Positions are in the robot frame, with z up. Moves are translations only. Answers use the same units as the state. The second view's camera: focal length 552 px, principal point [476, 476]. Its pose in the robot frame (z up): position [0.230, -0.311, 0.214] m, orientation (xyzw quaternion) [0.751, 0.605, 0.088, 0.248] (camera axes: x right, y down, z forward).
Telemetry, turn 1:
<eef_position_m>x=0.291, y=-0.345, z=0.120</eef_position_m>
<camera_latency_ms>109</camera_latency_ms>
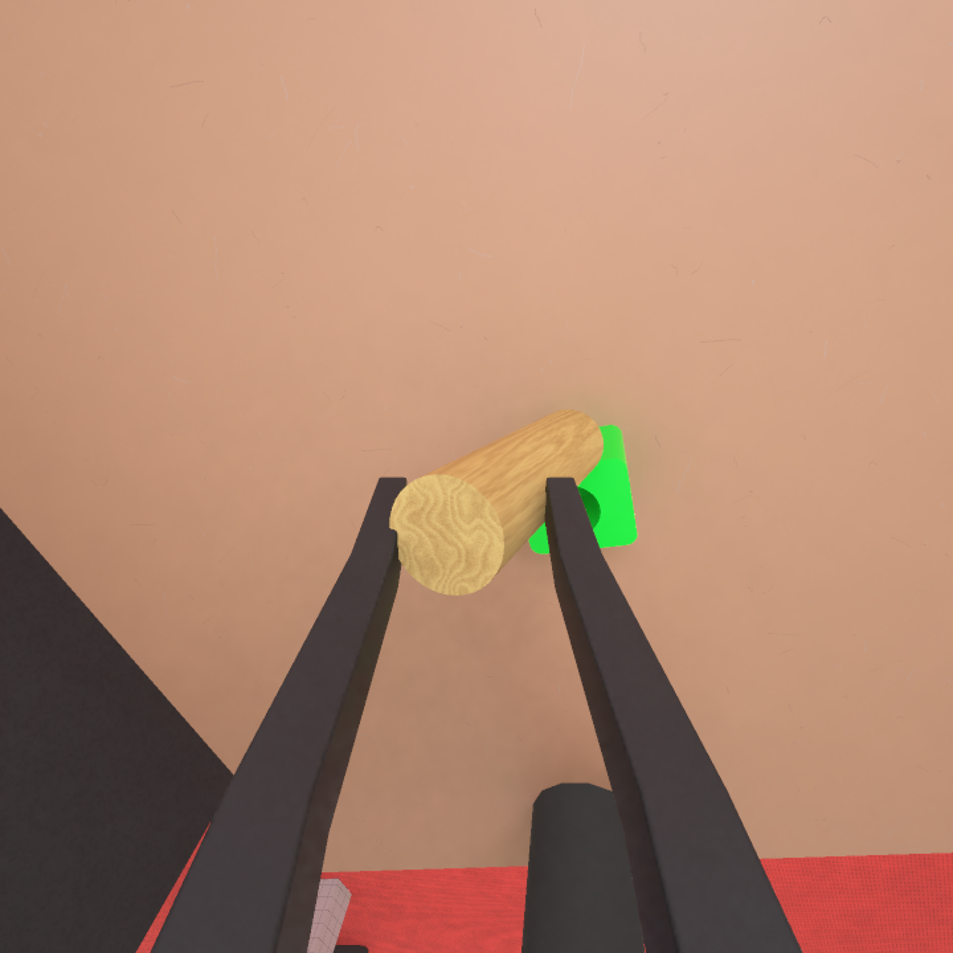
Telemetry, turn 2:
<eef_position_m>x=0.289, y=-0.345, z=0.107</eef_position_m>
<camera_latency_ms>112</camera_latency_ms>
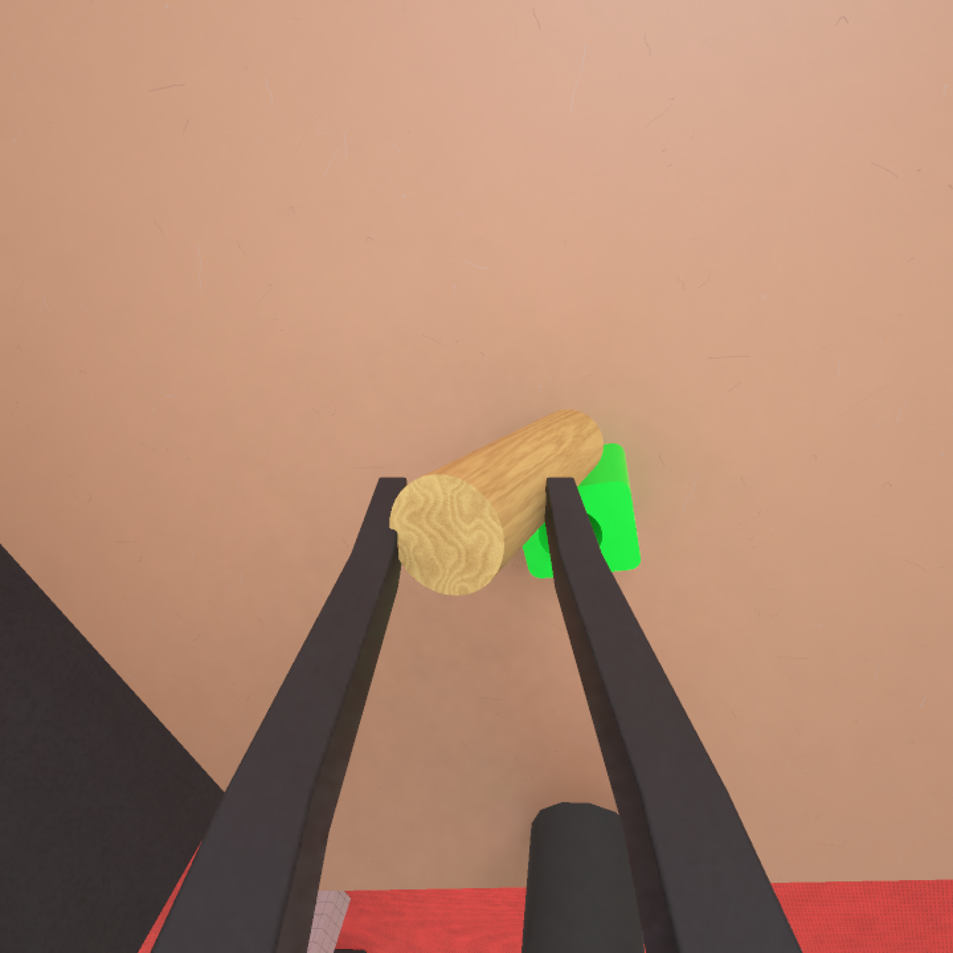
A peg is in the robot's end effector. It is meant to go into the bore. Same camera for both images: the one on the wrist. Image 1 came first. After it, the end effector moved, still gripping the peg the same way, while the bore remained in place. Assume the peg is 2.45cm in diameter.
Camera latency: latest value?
112 ms

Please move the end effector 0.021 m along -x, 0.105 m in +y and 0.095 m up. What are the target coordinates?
x=0.268, y=-0.240, z=0.202

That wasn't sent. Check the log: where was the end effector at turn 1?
x=0.291, y=-0.345, z=0.120
